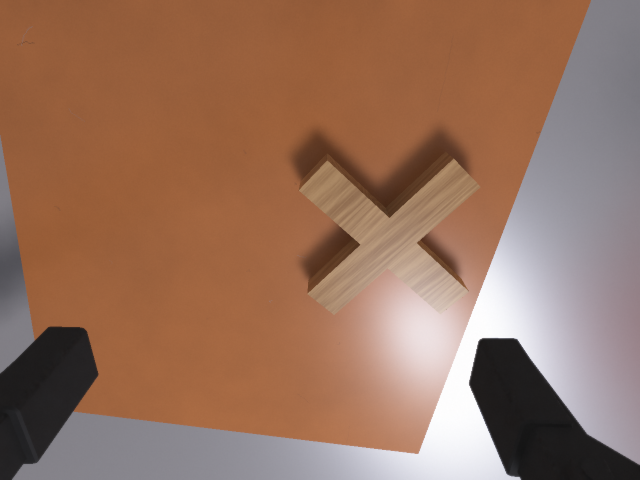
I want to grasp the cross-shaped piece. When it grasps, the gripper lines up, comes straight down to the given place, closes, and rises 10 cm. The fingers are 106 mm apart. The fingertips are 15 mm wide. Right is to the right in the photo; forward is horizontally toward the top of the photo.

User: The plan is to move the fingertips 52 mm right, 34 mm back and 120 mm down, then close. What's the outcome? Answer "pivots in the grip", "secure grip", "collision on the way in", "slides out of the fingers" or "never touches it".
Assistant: secure grip
